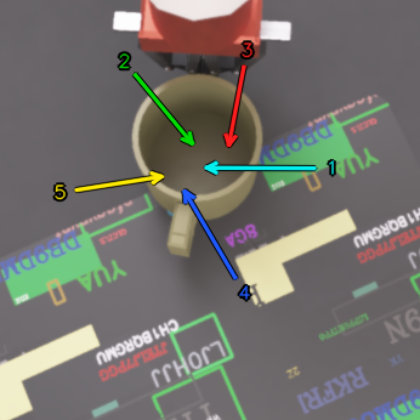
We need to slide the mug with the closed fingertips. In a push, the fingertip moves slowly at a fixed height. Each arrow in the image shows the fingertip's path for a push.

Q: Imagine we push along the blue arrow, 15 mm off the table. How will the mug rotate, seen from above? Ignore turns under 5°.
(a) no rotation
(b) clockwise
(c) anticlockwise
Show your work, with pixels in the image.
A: The push goes from (235, 277) to (184, 191).
In the image, it goes mostly up.
The center of mass is at (197, 162). Projected to the push's height, it's at (198, 168).
The push's line passes left of the center of mass.
Pushing up, left of the center of mass, turns it clockwise.
Answer: b
